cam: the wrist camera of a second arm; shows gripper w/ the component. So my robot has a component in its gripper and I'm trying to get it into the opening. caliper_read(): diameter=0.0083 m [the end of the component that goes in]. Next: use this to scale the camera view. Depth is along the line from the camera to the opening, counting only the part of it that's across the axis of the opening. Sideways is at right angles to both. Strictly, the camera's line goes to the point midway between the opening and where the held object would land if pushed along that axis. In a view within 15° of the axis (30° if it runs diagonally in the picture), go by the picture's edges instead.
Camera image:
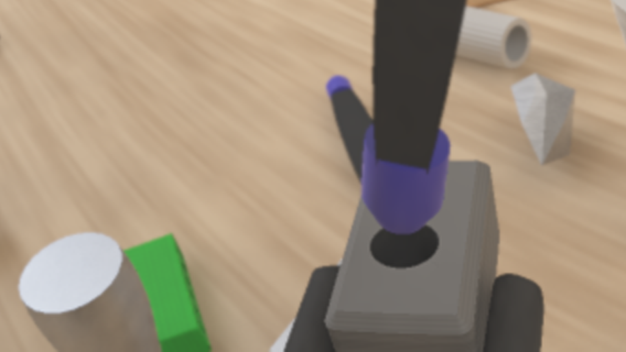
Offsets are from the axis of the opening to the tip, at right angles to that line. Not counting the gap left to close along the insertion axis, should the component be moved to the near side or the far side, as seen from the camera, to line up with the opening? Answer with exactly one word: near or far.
far
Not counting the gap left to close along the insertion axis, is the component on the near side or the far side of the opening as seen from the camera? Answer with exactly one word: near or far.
near
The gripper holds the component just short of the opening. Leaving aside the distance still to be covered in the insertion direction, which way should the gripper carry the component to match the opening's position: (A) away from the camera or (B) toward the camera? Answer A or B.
A
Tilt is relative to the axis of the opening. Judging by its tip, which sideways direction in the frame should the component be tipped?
Right
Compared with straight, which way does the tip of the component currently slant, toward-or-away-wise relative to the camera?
Away from the camera
